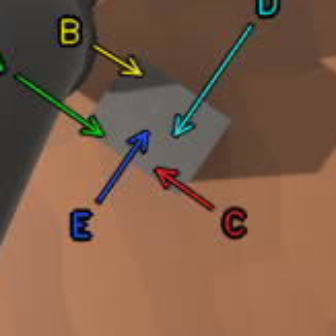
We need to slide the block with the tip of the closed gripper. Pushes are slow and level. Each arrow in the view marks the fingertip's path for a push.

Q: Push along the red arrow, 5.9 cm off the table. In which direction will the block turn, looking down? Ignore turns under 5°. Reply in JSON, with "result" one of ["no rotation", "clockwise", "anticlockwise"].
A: {"result": "clockwise"}

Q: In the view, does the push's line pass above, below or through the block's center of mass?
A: Below it

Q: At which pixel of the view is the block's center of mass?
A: (155, 120)

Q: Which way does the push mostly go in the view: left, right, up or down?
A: left

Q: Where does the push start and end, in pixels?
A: From (211, 207) to (157, 170)
